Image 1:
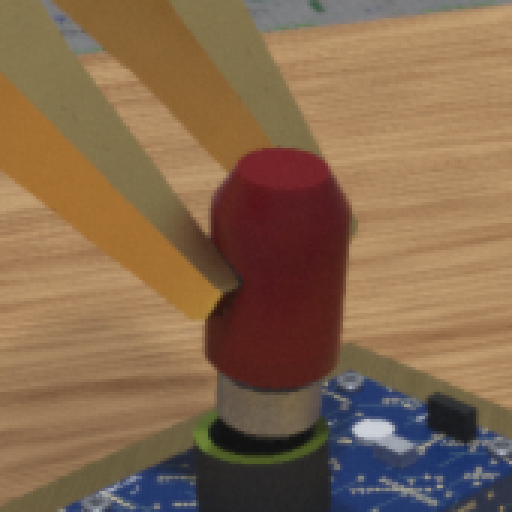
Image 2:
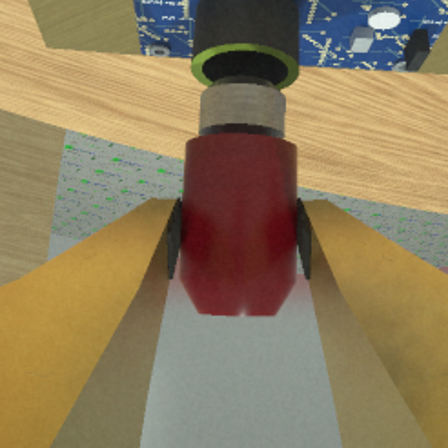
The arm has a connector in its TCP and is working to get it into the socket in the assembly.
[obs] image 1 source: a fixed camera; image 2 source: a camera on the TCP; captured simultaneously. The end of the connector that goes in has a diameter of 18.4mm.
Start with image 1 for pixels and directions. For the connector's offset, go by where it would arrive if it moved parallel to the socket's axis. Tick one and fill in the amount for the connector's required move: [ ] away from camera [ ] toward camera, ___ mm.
Away from camera, 1.4 mm
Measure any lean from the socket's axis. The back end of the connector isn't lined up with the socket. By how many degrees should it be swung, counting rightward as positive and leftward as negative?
-5°
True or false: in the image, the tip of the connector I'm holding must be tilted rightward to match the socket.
True
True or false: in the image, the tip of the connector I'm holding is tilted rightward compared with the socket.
False
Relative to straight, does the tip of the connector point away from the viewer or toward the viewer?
away
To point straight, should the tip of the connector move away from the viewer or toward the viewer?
toward
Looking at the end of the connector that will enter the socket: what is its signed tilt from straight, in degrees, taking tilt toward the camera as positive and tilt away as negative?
-5°
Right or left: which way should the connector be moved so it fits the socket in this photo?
left
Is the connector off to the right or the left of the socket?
It's off to the right.
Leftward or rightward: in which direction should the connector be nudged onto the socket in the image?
Leftward
